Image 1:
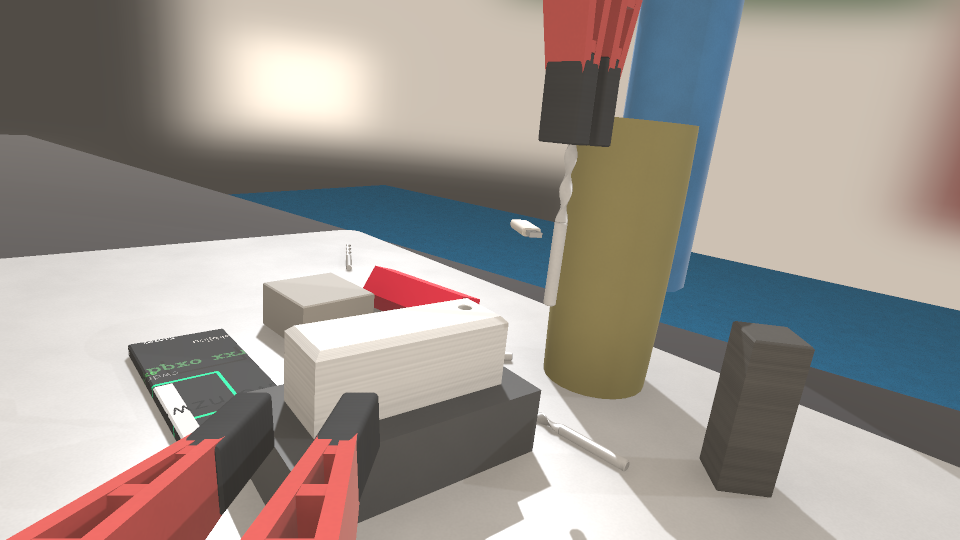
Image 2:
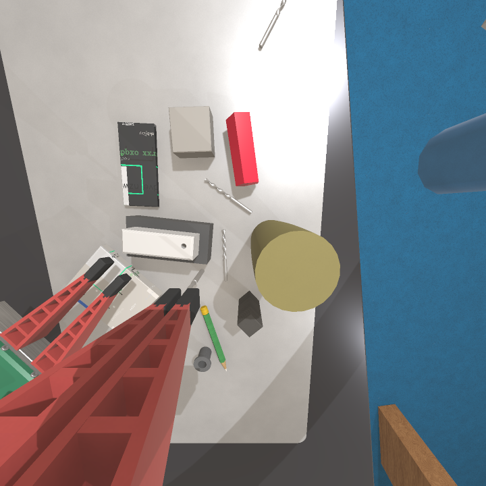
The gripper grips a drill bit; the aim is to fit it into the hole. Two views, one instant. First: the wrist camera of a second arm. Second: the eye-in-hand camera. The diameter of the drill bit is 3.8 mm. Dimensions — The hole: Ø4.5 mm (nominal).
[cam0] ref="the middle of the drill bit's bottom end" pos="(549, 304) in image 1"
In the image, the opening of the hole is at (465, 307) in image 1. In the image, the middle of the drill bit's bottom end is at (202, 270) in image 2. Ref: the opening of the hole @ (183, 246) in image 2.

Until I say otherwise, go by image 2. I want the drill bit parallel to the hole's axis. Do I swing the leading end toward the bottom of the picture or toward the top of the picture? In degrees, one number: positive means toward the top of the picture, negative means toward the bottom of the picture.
0.0
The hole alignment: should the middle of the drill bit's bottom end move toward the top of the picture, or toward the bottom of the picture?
up
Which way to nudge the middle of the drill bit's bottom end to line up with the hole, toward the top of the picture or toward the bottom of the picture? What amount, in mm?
up, 20.6 mm
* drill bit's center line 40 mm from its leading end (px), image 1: (567, 176)
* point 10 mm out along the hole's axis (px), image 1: (467, 277)
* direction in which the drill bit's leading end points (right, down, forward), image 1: [-0.10, 0.96, 0.28]
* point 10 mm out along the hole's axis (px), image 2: (179, 248)
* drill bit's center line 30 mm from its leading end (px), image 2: (192, 284)
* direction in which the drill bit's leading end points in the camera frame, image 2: [0.00, -0.19, 0.98]
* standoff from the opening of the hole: 4.8 mm
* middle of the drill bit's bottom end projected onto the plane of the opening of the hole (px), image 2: (203, 269)
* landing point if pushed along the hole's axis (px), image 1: (547, 318)
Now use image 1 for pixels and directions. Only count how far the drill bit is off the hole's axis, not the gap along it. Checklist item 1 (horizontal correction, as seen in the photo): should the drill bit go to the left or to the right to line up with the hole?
Left
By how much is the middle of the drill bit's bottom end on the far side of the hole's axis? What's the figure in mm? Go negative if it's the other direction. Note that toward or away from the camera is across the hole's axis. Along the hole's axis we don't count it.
-1.0
